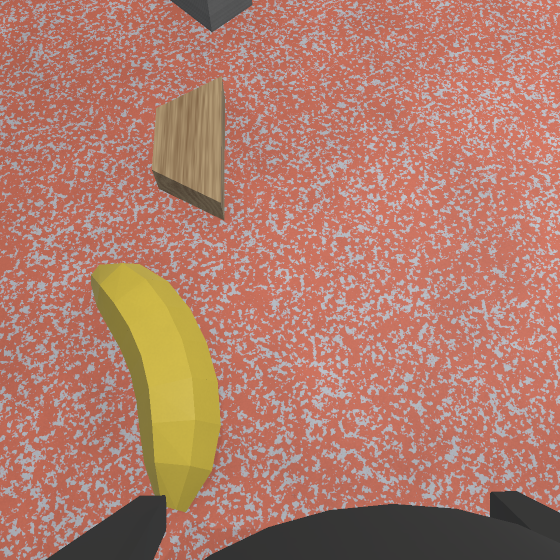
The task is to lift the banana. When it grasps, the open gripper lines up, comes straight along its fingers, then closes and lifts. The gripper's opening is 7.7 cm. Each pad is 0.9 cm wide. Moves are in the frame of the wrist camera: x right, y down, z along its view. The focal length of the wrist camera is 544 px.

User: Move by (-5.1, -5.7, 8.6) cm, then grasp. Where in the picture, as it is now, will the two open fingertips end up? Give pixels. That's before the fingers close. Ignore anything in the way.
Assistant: (82, 276) and (276, 273)

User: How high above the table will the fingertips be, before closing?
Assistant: 3.9 cm

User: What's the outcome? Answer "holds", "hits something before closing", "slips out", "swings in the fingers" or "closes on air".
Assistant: closes on air

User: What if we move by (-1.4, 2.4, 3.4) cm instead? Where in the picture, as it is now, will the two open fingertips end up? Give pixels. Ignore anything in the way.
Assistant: (144, 544) and (401, 541)

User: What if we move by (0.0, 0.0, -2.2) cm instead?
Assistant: (143, 557) and (532, 553)

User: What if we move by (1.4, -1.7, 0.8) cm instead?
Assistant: (228, 432) and (534, 428)

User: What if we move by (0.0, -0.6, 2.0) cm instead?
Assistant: (181, 460) and (462, 456)

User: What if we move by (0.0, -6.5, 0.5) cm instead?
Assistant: (170, 238) and (481, 234)

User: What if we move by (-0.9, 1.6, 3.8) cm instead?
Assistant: (164, 509) and (414, 506)
